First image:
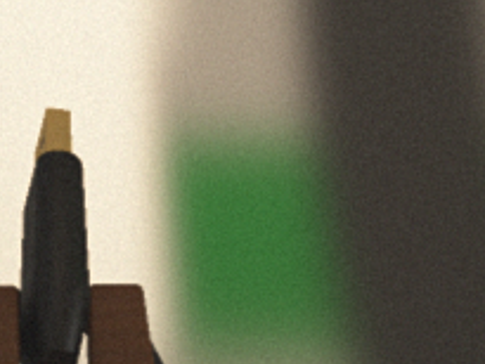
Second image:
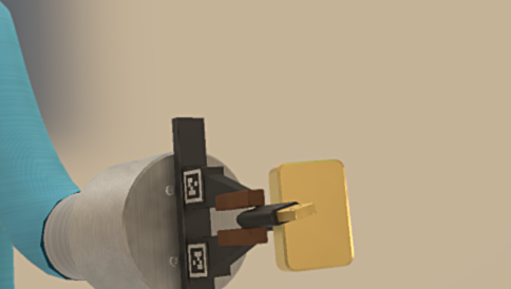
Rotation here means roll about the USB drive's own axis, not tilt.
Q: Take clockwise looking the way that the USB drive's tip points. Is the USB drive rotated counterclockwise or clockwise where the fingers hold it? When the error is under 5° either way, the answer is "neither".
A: clockwise
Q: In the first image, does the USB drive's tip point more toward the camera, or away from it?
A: away
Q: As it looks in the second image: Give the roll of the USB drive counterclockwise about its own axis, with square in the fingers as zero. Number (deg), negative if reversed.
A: 11
